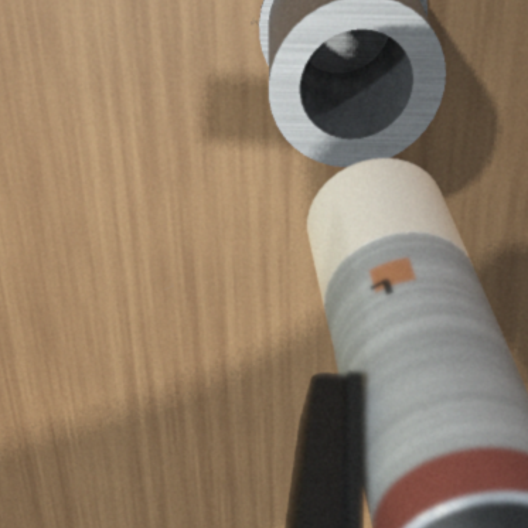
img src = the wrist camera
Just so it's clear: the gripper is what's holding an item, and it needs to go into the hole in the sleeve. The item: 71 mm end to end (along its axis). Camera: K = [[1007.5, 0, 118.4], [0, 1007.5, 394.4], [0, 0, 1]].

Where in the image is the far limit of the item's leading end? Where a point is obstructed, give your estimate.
[385, 271]
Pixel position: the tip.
[374, 217]
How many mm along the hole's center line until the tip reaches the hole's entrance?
50.8 mm
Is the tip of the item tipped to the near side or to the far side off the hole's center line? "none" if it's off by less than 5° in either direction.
Near side
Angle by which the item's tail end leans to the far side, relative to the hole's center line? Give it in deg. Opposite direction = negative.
6
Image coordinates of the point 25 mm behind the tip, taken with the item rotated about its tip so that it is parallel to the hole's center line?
[390, 297]
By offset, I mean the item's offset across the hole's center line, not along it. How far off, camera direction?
3.6 mm too far from the camera.
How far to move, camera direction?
3.6 mm toward the camera.
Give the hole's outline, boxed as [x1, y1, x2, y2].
[299, 29, 413, 138]
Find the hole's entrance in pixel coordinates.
[355, 85]
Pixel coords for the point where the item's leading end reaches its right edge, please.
[442, 199]
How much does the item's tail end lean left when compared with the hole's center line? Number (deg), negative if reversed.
-3
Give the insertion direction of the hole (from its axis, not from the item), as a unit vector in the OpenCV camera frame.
[0.12, -0.58, 0.81]
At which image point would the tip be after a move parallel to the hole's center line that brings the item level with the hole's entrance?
[351, 105]
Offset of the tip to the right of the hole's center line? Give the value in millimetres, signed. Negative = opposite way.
-1.6
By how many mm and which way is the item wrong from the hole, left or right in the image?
1.6 mm left
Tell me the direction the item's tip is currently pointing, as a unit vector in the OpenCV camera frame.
[0.03, -0.65, 0.76]
